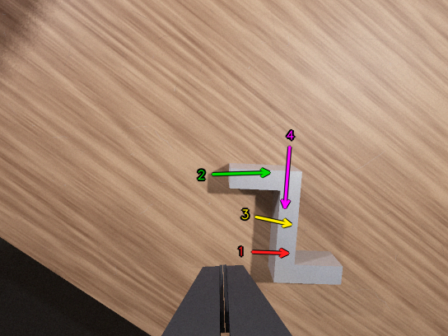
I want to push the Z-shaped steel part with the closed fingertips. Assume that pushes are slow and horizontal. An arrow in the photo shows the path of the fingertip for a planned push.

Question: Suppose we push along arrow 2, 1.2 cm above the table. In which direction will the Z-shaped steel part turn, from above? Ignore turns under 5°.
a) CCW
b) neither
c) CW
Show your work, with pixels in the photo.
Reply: The push goes from [213, 174] to [268, 172].
In the photo, it goes mostly right.
The center of mass is at [283, 222].
The push's line passes above the center of mass.
Pushing right, above the center of mass, turns it clockwise.
Answer: c
